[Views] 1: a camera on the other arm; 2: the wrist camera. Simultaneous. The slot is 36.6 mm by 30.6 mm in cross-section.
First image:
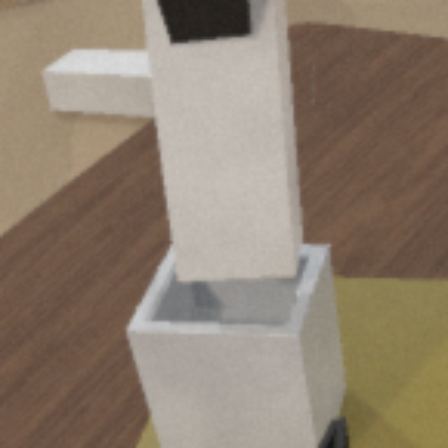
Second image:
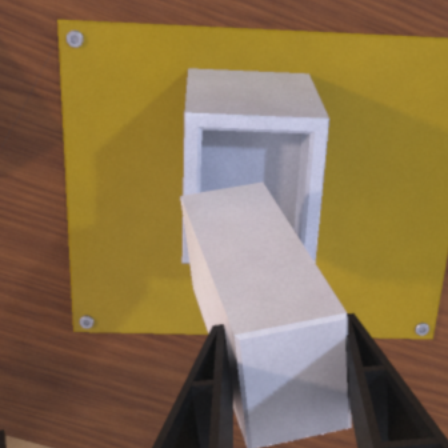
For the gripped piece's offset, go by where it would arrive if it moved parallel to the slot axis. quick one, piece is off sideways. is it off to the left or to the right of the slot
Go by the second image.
to the left

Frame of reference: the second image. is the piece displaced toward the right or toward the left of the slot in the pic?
toward the left

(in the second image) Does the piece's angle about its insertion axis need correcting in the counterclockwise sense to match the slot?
No.

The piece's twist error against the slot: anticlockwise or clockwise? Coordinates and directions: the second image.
The twist error is anticlockwise.

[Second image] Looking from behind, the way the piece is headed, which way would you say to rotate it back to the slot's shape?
Clockwise.

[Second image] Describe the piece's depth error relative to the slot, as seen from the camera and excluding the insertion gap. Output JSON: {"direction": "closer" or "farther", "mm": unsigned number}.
{"direction": "farther", "mm": 6.5}

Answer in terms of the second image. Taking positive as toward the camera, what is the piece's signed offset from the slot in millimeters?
-6.5 mm

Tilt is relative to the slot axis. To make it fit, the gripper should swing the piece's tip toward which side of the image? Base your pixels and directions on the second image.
Right
